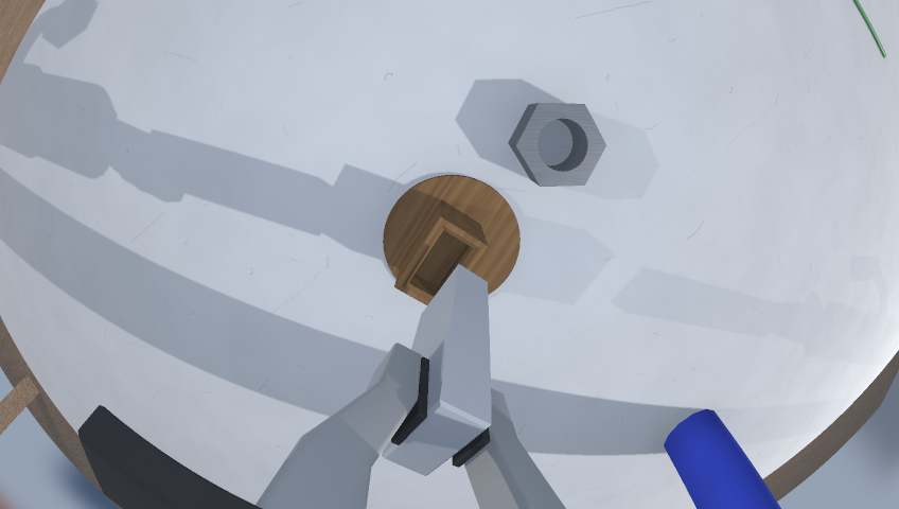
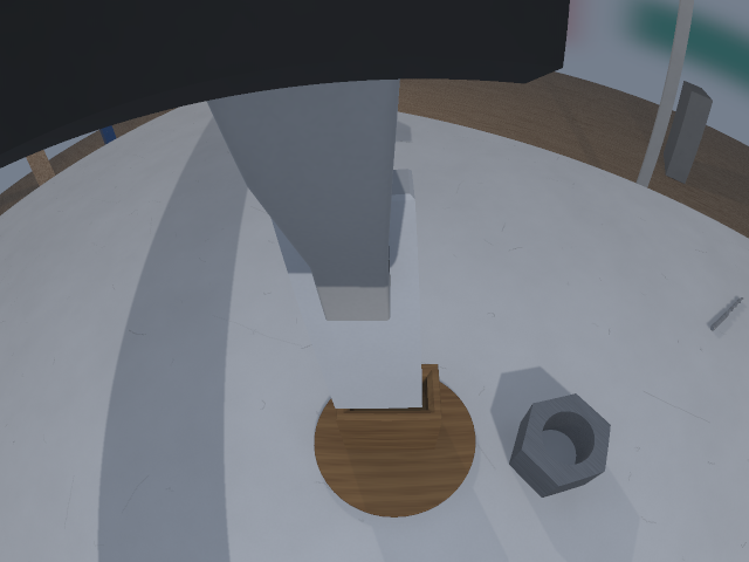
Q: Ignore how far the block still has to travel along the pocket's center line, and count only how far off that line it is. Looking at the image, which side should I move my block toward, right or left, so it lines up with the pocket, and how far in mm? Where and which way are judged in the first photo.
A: Left, 5 mm

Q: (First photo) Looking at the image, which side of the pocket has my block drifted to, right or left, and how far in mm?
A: Right, 5 mm

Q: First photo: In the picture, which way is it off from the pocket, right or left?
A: right

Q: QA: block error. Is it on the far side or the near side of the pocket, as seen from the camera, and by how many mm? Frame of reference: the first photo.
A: Far side, 7 mm

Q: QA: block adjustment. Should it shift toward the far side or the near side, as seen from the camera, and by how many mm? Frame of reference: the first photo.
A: Near side, 7 mm

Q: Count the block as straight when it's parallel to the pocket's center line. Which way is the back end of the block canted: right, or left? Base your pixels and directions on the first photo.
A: It's canted left.
